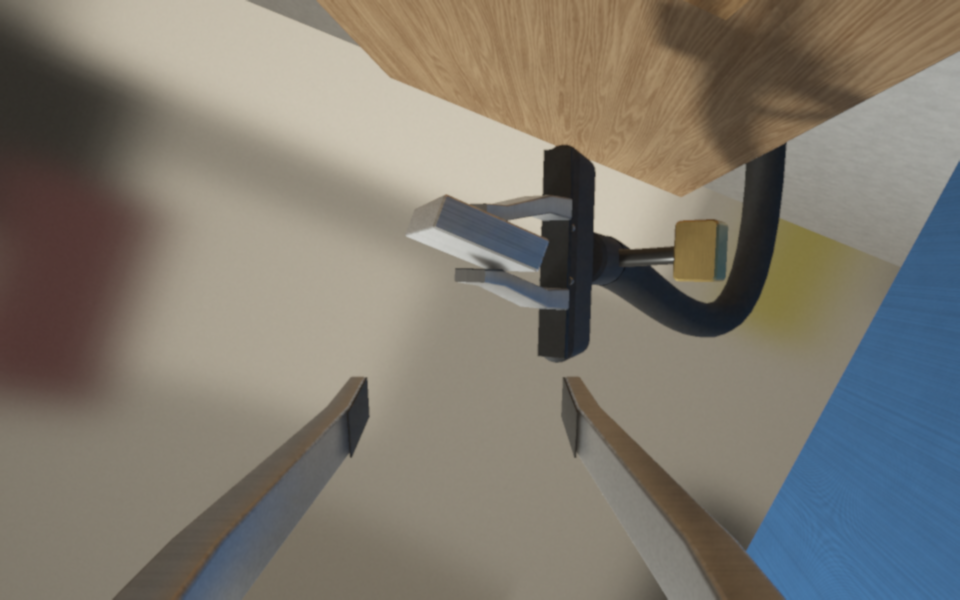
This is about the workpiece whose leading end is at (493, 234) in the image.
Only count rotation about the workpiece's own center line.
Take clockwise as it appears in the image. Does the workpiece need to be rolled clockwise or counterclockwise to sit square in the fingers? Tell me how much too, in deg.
Counterclockwise, 19 degrees

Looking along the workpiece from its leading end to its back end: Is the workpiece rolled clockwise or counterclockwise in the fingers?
Clockwise

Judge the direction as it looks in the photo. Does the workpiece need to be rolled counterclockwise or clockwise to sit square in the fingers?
Counterclockwise
